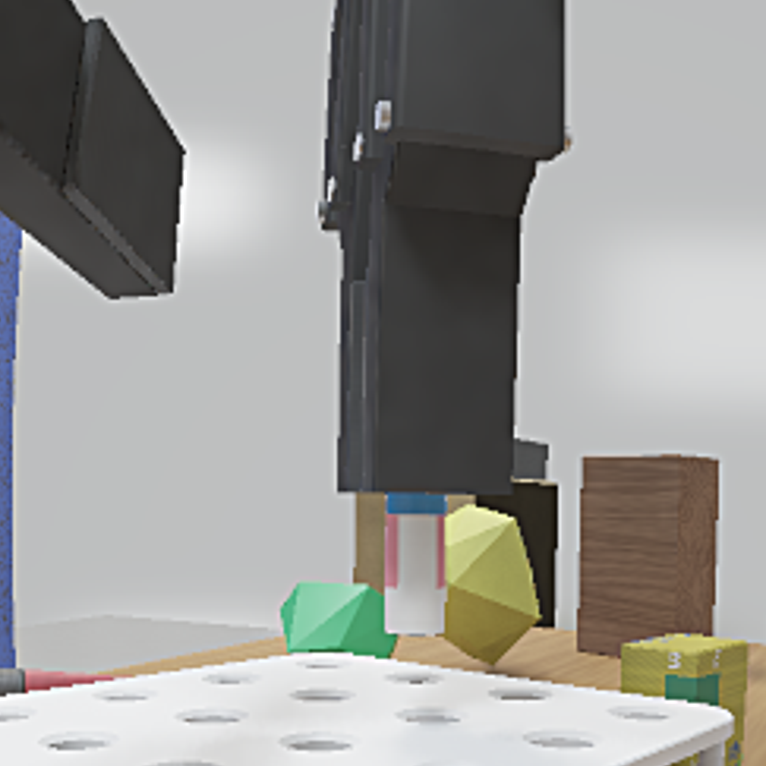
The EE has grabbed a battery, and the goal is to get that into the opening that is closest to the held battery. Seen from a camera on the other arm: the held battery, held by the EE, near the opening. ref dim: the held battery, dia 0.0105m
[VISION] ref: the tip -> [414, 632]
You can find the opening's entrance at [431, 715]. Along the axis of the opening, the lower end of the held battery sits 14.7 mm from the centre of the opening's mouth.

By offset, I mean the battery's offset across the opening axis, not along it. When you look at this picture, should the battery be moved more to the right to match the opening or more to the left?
right
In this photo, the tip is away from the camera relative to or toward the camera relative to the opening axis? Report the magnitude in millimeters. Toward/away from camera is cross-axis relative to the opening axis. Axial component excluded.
Hard to tell from this view: somewhere between 8 mm toward and 4 mm away. A closer look or another angle would help.
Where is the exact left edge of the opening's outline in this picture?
[400, 714]
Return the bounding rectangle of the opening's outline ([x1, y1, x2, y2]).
[400, 709, 462, 721]
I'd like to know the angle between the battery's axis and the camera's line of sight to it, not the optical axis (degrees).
83°
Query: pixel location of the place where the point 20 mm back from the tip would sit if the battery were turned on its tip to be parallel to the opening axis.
[416, 516]
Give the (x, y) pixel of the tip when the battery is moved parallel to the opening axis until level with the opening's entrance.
[413, 715]
